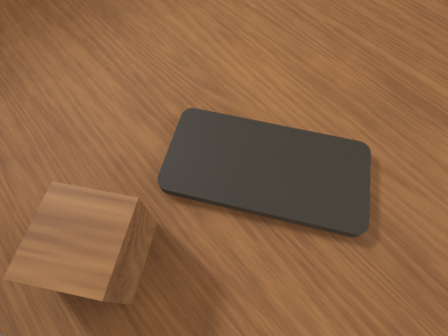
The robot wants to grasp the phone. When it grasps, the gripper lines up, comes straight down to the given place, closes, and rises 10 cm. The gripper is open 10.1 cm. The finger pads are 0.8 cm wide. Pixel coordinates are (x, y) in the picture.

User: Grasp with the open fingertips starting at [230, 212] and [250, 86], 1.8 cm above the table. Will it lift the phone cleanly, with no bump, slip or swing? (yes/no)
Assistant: no
